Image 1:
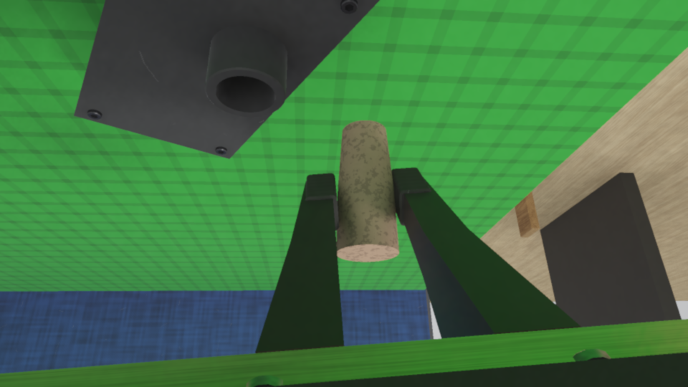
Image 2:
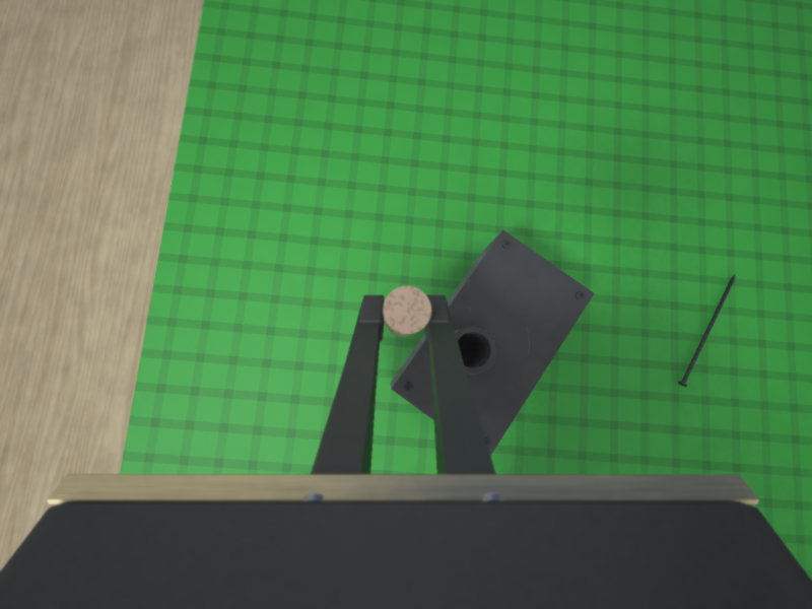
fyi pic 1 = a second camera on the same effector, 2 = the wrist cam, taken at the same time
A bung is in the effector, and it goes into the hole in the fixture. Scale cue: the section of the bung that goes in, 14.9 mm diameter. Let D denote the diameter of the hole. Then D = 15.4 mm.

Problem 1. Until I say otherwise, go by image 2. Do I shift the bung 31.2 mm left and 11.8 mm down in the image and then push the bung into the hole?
Not yet. That move goes the wrong way. Shift the bung 31.2 mm right and 11.8 mm down in the image. Then slide it straight in.
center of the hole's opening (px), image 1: [245, 95]
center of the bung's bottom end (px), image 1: [364, 132]
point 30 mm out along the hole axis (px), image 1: [236, 200]
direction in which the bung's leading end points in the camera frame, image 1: [-0.01, -0.92, 0.40]
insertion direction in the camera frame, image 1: [-0.02, -0.91, 0.42]
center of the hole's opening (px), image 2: [473, 349]
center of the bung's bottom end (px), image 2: [401, 321]
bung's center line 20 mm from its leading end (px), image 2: [404, 315]
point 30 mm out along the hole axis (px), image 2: [492, 349]
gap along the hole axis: 4.6 mm
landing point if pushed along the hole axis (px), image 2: [400, 322]
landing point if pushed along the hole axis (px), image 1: [363, 118]
